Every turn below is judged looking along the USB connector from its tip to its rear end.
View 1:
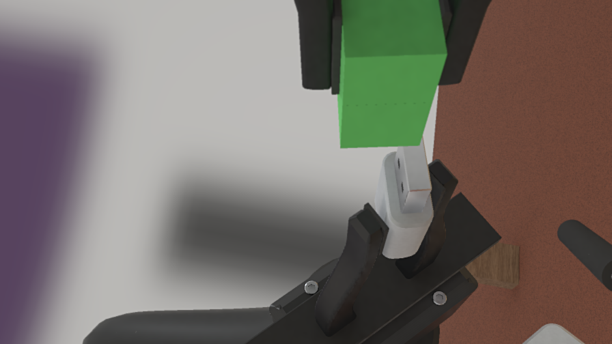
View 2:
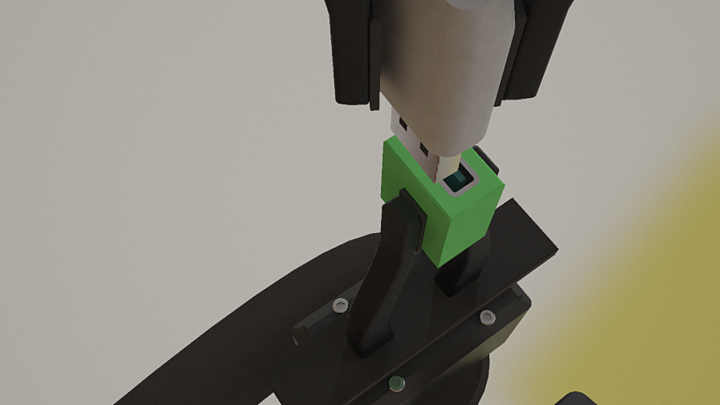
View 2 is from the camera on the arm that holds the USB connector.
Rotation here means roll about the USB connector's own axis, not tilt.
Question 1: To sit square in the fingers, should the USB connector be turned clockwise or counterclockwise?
counterclockwise
